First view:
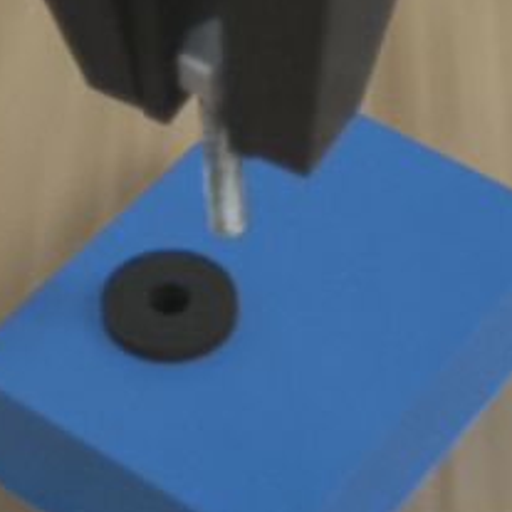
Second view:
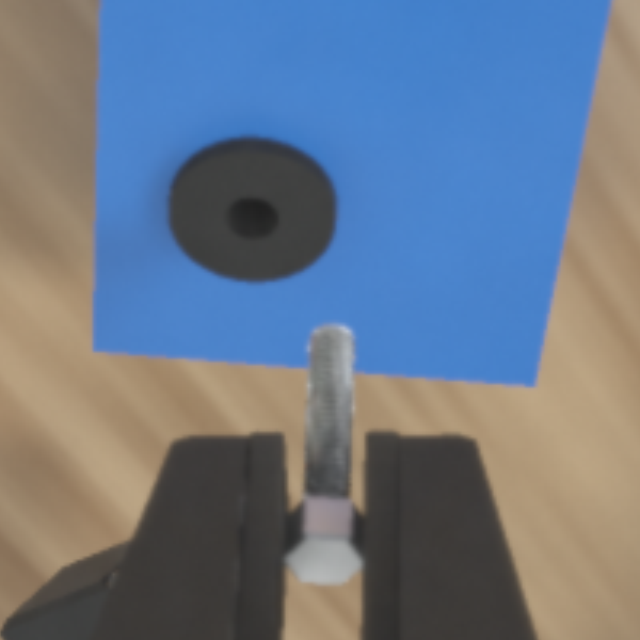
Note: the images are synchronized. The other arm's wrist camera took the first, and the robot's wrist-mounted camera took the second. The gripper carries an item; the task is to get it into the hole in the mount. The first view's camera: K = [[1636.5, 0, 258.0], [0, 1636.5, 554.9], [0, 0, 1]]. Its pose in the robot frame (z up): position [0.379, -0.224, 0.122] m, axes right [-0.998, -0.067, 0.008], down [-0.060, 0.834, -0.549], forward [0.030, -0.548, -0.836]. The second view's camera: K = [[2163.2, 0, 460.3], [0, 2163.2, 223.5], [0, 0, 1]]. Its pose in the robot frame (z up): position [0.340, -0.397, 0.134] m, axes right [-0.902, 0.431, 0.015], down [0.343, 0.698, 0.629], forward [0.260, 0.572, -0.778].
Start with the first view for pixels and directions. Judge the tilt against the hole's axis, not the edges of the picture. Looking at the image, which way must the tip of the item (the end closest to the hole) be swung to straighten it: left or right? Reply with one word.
left

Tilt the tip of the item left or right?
Left

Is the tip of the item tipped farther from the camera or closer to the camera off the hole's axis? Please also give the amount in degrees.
4° farther

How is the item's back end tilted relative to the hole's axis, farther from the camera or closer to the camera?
closer

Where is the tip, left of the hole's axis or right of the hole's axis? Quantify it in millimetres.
4.9 mm right

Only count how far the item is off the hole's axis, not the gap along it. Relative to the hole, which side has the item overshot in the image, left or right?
Right

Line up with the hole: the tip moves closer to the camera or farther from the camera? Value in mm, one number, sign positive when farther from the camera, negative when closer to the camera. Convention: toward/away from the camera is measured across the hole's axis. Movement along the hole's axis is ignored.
3.4

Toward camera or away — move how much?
3.4 mm away from the camera.
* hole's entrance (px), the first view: x=169, y=298
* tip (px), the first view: x=226, y=222
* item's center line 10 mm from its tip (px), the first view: x=220, y=130
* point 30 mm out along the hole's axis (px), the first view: x=152, y=6
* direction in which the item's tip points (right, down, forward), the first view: [0.02, 0.49, 0.87]
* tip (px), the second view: x=332, y=338
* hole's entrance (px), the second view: x=252, y=218
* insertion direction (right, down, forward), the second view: [-0.01, -0.63, 0.78]
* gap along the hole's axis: 12.2 mm
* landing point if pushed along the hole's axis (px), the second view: x=337, y=221
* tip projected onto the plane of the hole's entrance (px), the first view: x=227, y=327
